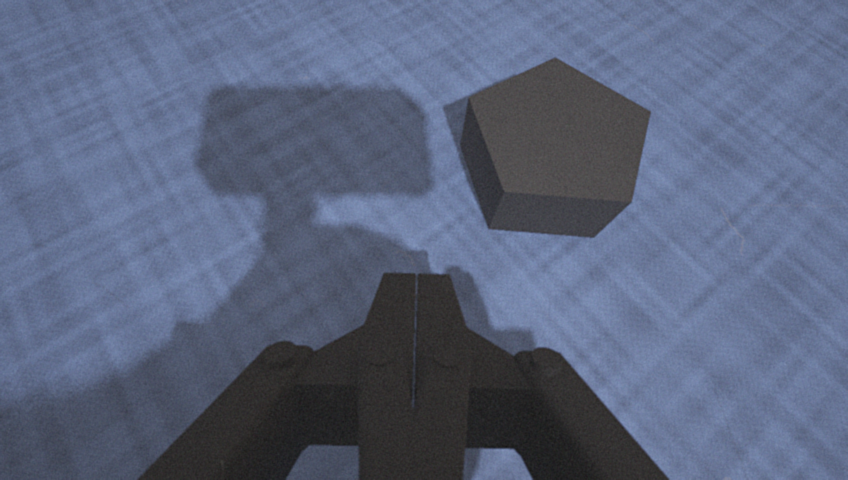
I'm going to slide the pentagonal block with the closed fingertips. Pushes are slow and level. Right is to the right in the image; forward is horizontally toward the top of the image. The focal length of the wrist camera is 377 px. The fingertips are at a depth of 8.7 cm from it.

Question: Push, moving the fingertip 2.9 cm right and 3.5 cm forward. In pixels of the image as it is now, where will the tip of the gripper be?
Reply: [526, 173]

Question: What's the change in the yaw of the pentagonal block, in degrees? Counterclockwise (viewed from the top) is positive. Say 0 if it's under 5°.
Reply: 0

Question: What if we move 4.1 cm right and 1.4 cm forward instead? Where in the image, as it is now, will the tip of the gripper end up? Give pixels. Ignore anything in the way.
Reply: [581, 246]
